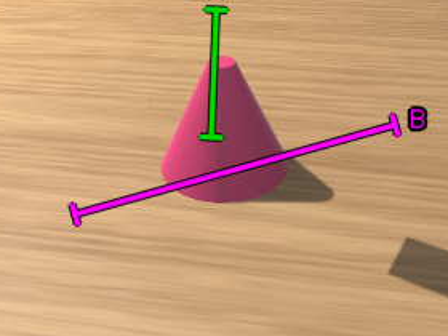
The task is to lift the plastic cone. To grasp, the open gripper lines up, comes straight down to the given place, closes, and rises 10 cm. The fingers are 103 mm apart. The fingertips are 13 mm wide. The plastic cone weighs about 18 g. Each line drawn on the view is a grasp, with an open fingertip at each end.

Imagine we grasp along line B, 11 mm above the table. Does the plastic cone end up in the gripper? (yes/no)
no
